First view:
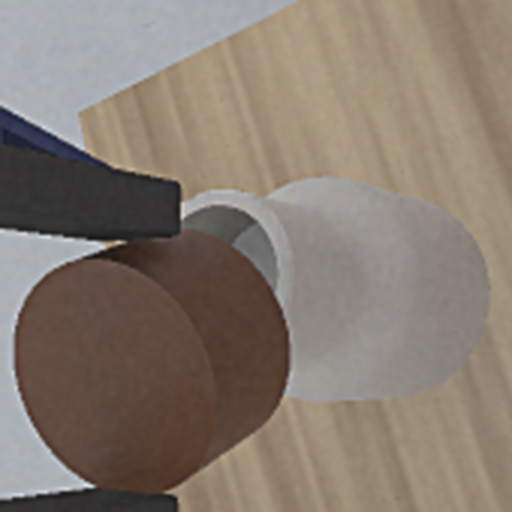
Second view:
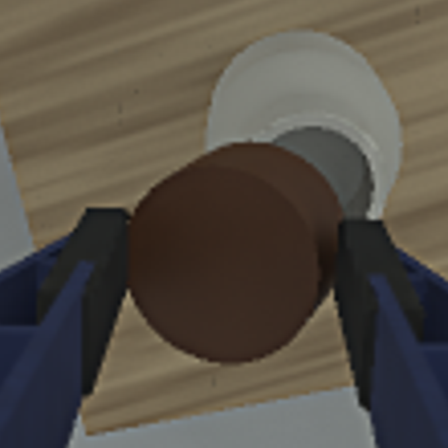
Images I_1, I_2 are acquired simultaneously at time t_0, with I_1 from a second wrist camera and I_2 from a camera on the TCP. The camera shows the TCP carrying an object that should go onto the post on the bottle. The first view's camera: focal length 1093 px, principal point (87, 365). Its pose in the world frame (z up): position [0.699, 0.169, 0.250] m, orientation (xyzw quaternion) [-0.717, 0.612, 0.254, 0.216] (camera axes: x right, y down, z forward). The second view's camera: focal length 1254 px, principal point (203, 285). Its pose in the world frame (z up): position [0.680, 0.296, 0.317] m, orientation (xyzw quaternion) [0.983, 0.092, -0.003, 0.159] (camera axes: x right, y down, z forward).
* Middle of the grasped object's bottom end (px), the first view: (189, 338)
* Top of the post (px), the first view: (213, 277)
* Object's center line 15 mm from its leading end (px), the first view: (121, 374)
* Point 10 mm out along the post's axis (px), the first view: (172, 272)
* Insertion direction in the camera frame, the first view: [0.63, 0.00, 0.78]
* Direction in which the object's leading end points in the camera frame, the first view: [0.60, -0.29, 0.75]
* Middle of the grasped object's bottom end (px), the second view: (255, 234)
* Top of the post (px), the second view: (311, 188)
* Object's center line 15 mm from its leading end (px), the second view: (224, 262)
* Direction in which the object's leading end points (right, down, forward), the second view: [0.33, -0.29, 0.90]
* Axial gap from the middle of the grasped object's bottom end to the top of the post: 13 mm
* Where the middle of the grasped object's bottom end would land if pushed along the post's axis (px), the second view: (255, 213)
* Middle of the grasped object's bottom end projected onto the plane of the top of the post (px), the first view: (241, 340)

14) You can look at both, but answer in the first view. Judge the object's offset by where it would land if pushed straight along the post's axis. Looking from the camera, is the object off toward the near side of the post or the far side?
Near side

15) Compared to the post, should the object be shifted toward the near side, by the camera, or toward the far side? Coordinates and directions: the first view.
Toward the far side, 5 mm.

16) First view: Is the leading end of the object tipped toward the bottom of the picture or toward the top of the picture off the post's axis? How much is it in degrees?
Up, 17 deg

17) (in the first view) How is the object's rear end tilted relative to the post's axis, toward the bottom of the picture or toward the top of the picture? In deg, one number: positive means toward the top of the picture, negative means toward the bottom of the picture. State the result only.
-17
